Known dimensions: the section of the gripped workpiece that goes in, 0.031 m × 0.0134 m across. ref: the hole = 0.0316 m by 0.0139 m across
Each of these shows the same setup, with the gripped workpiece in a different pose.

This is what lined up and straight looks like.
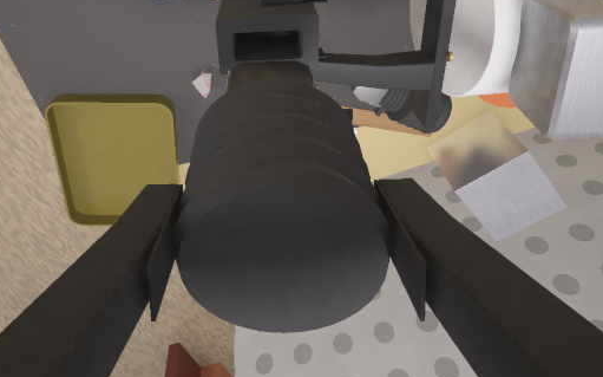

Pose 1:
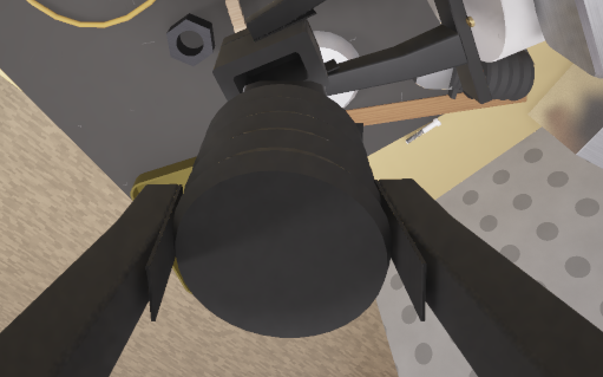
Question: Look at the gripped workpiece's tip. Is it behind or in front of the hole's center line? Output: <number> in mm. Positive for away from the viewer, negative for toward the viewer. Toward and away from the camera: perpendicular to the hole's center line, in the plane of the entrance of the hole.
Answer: -1.5
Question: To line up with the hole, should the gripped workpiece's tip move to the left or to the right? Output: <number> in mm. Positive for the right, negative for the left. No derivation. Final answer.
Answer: -5.8
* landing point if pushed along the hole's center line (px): (283, 74)

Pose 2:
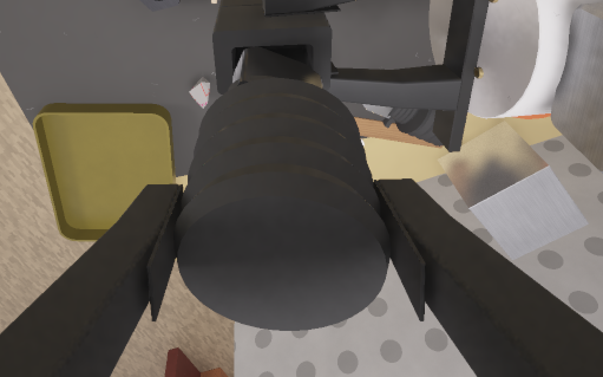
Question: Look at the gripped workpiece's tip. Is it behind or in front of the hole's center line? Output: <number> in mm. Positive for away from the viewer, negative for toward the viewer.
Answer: 1.2
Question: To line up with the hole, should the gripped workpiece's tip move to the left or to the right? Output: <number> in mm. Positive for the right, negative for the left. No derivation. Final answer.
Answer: -1.7
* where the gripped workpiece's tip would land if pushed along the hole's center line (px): (277, 64)

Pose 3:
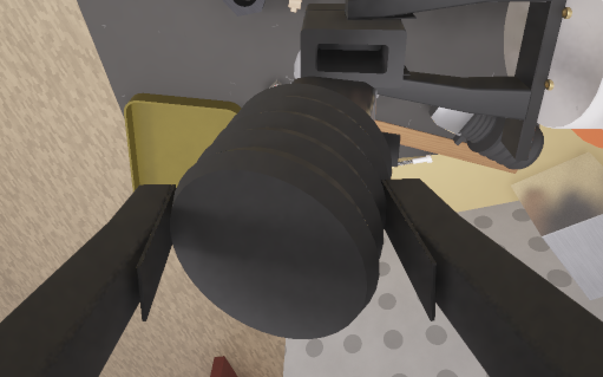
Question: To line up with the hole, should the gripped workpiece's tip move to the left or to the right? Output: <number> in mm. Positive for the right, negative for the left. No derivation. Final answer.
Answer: 6.4
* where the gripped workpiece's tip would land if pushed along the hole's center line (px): (336, 58)

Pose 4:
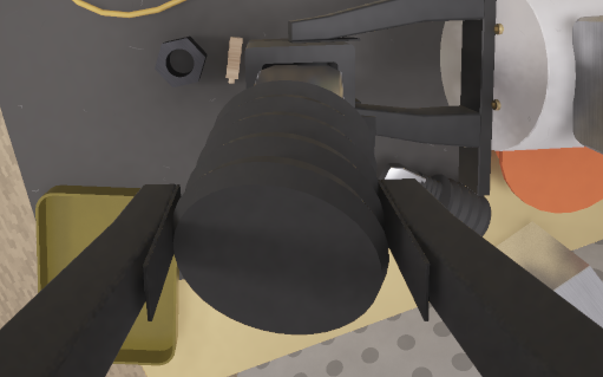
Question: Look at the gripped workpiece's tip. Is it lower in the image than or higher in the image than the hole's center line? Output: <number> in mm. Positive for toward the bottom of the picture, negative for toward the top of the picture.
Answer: -3.0
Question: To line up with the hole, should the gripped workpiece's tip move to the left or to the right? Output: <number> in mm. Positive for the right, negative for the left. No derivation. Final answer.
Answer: 0.4
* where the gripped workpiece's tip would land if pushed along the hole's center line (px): (299, 72)

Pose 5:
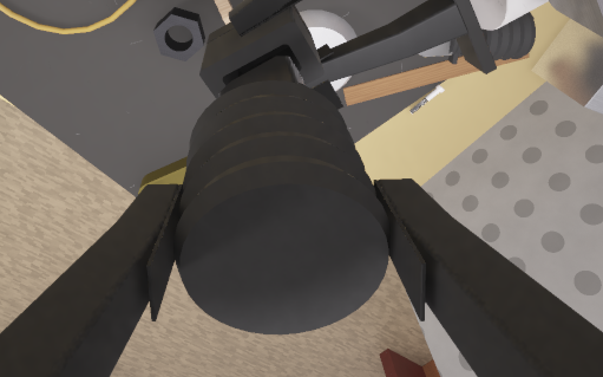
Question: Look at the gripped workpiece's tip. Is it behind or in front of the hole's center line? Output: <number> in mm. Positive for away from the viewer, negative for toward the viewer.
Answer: -1.8
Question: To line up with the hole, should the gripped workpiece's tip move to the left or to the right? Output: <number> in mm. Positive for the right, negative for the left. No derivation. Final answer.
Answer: 0.9
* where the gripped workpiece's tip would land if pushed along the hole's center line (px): (259, 69)

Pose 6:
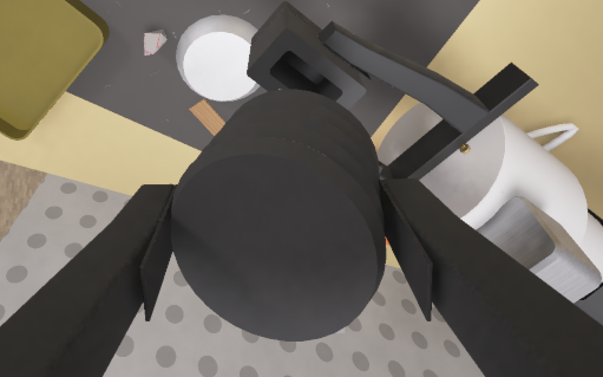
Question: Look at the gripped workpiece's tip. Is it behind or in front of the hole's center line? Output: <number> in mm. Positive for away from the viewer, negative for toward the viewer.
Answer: 5.3
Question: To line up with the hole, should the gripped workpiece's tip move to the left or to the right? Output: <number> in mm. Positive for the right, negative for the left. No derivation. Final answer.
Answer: -0.9
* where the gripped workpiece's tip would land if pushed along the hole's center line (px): (309, 92)

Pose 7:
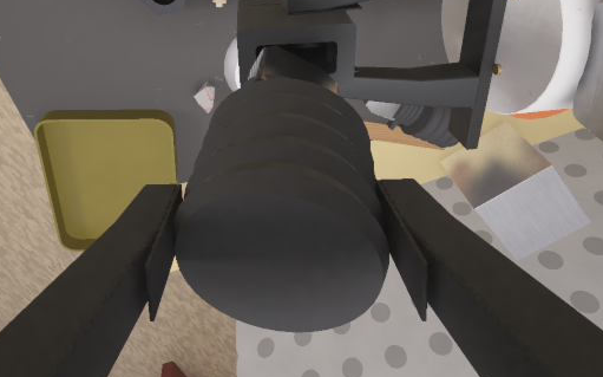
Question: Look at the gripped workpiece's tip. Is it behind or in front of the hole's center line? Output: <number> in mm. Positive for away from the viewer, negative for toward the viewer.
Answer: 2.1
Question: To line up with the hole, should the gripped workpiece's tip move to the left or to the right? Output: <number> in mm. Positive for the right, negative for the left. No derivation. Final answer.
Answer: 1.5
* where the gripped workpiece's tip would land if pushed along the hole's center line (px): (293, 65)
